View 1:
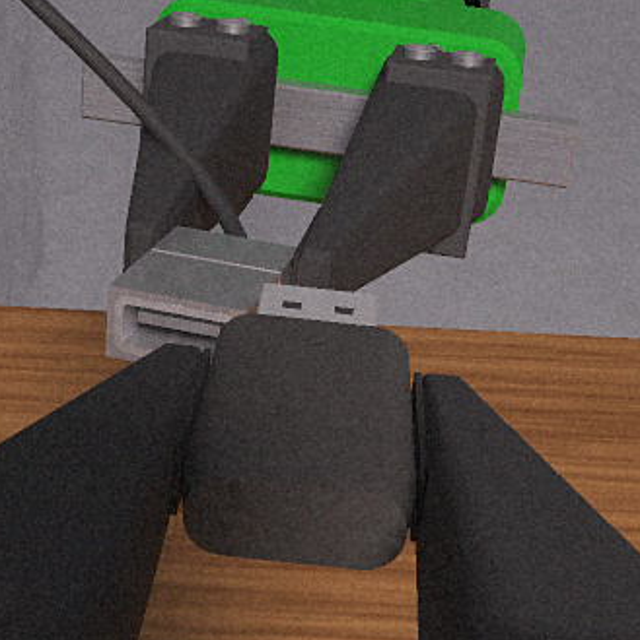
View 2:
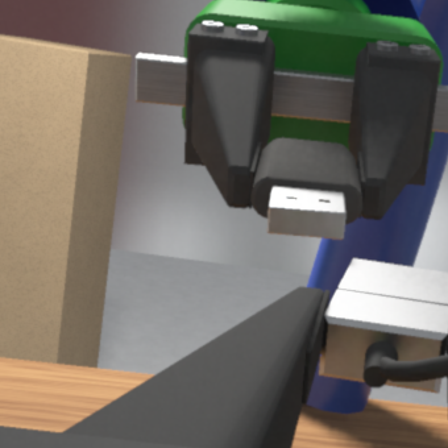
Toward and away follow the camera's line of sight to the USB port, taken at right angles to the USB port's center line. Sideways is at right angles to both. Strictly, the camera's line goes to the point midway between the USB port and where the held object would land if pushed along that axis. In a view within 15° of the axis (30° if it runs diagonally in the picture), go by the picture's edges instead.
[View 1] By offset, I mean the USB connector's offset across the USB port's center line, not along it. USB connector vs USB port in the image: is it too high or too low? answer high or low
high

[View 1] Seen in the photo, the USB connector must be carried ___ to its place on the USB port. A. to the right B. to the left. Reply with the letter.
B

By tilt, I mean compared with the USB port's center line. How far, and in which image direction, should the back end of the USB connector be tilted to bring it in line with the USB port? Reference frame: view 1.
11° to the left
